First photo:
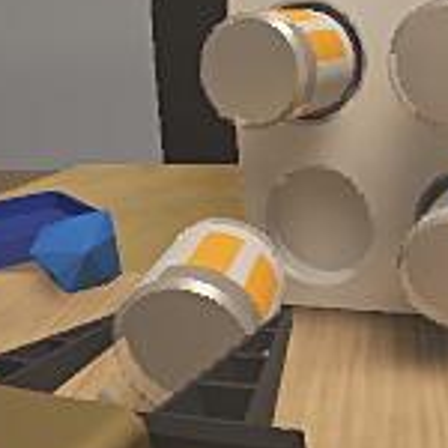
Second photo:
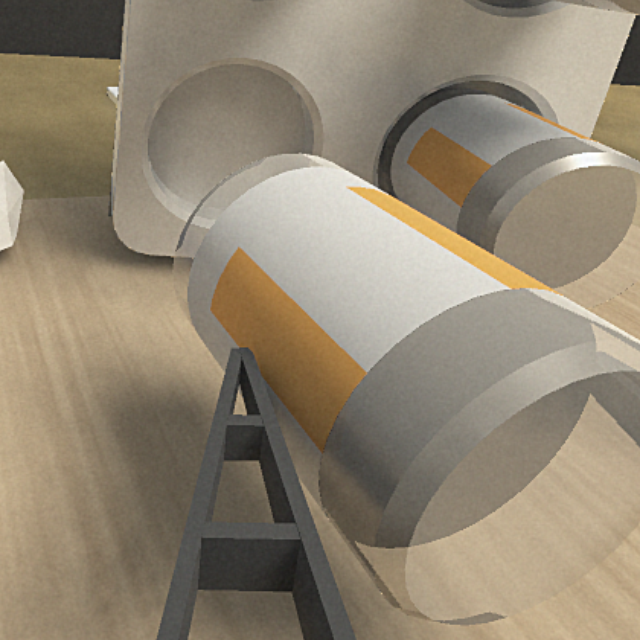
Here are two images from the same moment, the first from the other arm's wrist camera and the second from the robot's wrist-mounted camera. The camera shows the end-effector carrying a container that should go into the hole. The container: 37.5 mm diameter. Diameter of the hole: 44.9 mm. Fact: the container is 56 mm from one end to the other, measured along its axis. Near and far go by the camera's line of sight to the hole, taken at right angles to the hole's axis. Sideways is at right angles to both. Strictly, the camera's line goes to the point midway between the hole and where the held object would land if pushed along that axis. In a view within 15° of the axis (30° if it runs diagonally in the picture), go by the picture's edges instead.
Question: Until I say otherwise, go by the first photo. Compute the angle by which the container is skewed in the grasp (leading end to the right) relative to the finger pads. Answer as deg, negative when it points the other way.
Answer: -17

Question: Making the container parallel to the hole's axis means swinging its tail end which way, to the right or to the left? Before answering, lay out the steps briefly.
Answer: Leading end at (226, 274)
50 mm back along its center line: (189, 342)
If it were straight, that would be at (135, 339)
The difference has a component of 50.0 px to the right
At about 3.41 px/mm, that's 50.0 / 3.41 = 14.7 mm
Its tail end leans asin(14.7 / 50) = 17° that way, so its leading end points to the left
Final answer: Left

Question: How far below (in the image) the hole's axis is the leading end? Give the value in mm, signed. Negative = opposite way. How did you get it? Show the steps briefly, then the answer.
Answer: Leading end at (226, 274), hole at (314, 225)
Gap along the axis ≈ 62.9 mm
Pushed straight in, it lands at (303, 219)
Its miss has a component of 5.1 px toward the top of the picture
Scale that way ≈ 2.48 px/mm
Offset = 5.1 / 2.48 = 2.1 mm
Final answer: -2.1
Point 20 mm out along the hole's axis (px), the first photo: (294, 241)
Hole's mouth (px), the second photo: (231, 148)
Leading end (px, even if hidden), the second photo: (266, 249)
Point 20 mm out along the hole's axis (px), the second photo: (245, 175)
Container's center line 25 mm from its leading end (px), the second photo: (354, 329)
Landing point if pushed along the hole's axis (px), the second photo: (215, 139)

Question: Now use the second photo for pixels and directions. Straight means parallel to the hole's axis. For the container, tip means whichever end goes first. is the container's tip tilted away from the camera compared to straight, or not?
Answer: no

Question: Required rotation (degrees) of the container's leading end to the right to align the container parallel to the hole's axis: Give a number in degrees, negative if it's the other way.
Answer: +15

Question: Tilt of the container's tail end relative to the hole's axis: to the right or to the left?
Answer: Right
